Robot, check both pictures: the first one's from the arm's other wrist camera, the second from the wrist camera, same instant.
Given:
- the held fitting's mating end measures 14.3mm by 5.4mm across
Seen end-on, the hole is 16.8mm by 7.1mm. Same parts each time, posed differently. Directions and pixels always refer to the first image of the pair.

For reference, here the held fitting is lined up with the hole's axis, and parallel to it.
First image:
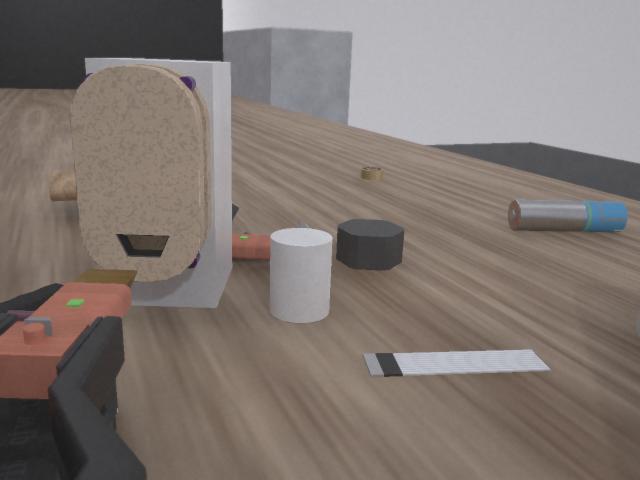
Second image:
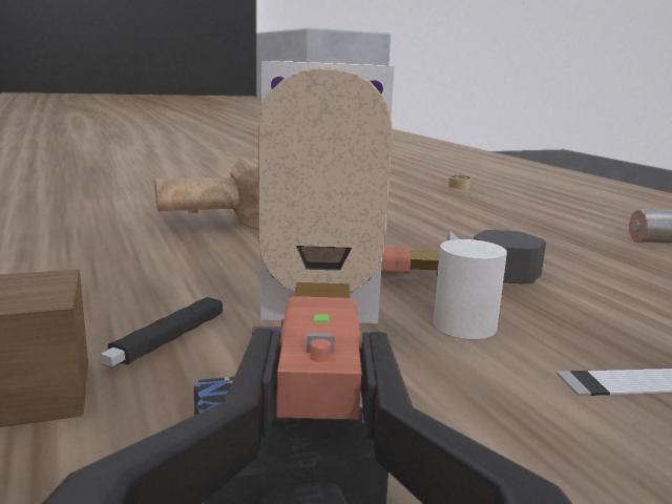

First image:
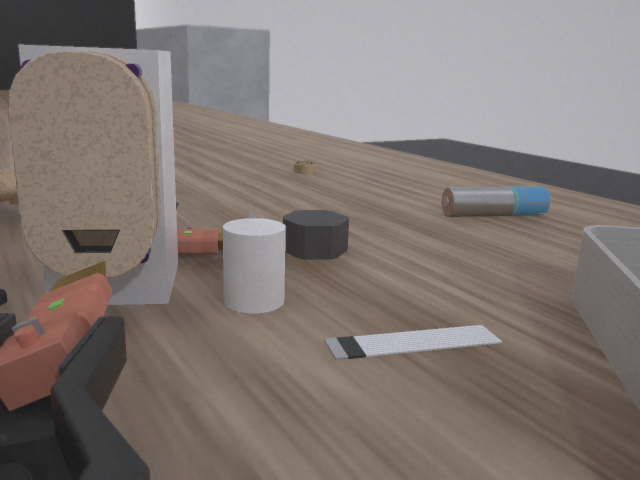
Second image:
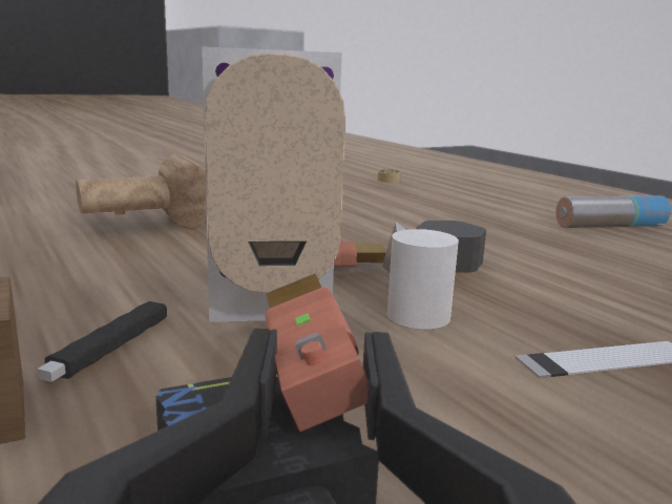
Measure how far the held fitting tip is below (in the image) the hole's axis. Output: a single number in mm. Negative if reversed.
4
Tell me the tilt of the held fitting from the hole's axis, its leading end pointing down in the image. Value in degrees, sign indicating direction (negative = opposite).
-1
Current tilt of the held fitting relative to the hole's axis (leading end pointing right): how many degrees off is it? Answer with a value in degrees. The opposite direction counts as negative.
-2
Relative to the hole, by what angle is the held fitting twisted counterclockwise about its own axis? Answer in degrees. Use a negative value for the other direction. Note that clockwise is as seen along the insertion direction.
22
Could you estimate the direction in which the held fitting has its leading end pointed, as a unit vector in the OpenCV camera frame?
[-0.19, -0.30, 0.93]

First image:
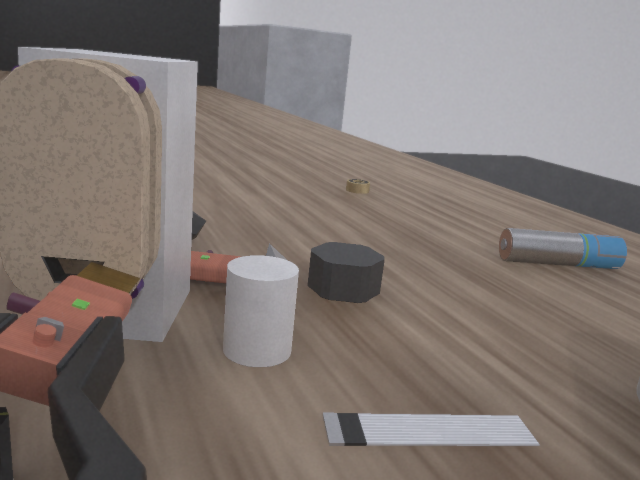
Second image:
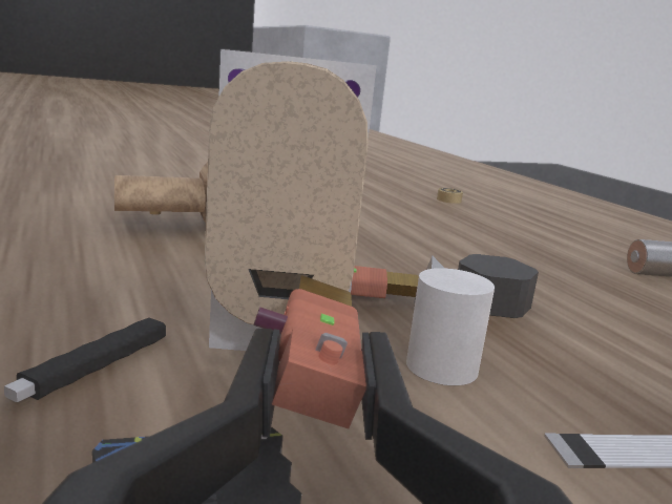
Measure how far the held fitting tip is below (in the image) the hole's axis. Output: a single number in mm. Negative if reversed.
2
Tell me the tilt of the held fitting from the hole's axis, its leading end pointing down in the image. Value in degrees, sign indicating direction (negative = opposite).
0
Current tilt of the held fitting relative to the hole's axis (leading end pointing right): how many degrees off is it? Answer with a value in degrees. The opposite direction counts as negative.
0
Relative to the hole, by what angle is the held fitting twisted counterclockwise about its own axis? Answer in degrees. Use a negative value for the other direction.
-15
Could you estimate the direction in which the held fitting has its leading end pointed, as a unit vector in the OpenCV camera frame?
[-0.01, -0.30, 0.95]
